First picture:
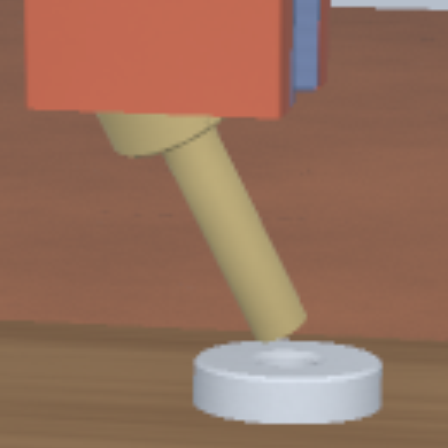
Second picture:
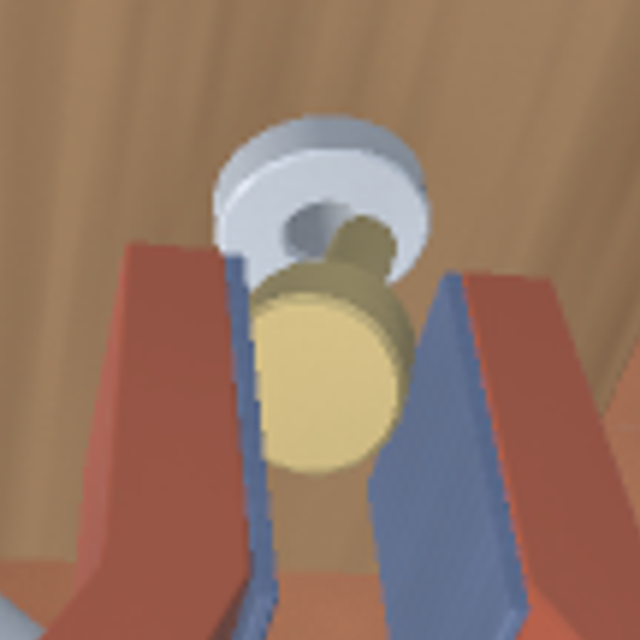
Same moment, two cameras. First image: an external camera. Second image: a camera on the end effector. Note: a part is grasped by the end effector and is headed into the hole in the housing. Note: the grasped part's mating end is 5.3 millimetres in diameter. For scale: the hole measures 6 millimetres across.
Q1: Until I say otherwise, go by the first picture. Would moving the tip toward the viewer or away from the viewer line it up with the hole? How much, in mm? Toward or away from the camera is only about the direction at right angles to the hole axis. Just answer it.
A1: Toward, 2.9 mm
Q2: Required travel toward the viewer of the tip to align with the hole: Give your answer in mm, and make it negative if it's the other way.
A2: 2.9
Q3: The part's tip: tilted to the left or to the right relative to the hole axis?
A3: Right
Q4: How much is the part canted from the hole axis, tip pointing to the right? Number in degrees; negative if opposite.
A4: 25
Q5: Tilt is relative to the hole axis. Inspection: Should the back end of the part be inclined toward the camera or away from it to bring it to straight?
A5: The back end should be inclined 16° away from the camera.
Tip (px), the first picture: (280, 325)
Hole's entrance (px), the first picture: (288, 358)
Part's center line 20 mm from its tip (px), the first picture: (189, 143)
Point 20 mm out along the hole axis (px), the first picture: (293, 140)
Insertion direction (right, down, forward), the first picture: [-0.02, 0.95, 0.30]
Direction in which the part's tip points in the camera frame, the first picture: [0.41, 0.77, 0.49]
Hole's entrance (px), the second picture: (324, 234)
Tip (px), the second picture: (363, 247)
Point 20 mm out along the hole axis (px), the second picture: (350, 421)
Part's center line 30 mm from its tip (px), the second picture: (309, 386)
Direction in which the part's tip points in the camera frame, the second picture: [0.18, -0.37, 0.91]
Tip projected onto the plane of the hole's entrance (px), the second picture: (360, 226)
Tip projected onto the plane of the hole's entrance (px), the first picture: (280, 351)
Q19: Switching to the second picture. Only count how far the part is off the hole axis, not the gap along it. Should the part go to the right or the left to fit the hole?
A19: It should go to the left.
